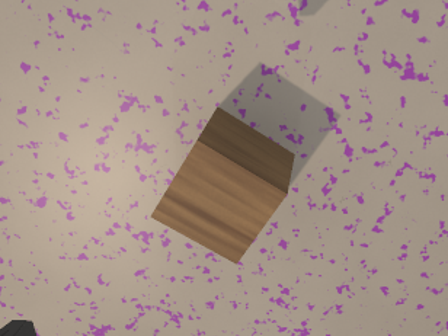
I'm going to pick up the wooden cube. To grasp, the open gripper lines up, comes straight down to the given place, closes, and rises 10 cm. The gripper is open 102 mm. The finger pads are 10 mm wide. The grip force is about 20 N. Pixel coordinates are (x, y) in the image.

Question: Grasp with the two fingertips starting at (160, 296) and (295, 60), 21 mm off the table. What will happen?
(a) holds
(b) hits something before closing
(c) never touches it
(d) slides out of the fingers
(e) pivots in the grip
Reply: a
